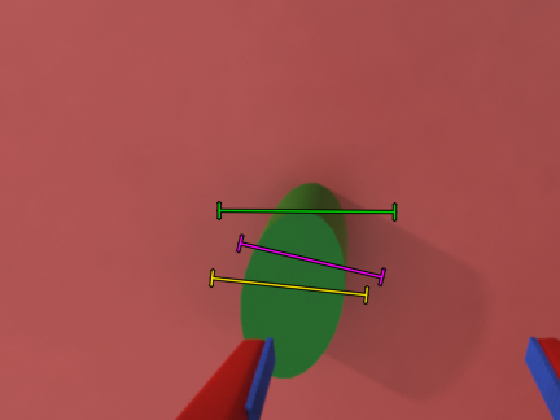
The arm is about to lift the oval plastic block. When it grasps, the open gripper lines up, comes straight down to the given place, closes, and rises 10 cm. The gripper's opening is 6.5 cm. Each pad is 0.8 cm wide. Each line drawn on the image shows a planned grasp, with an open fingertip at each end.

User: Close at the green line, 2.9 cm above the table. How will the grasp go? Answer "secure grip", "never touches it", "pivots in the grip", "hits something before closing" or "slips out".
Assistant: slips out
